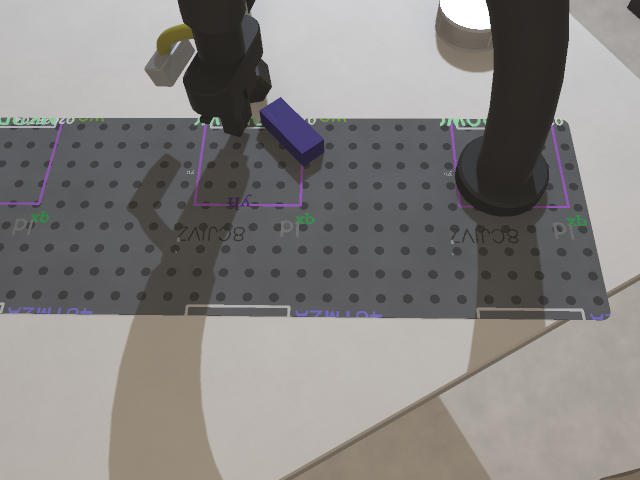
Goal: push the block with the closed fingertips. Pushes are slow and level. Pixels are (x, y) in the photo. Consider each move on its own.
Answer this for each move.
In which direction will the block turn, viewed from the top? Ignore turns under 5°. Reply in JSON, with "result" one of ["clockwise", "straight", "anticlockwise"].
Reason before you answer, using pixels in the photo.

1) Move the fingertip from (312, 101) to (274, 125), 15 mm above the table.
Center of mass: (291, 131)
Looking along the push, its line passes 15 mm right of the center of mass.
Pushing on the right turns it counterclockwise.
Answer: {"result": "anticlockwise"}

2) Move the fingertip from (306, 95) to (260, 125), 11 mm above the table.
Center of mass: (291, 131)
Looking along the push, its line passes 28 mm right of the center of mass.
Pushing on the right turns it counterclockwise.
Answer: {"result": "anticlockwise"}
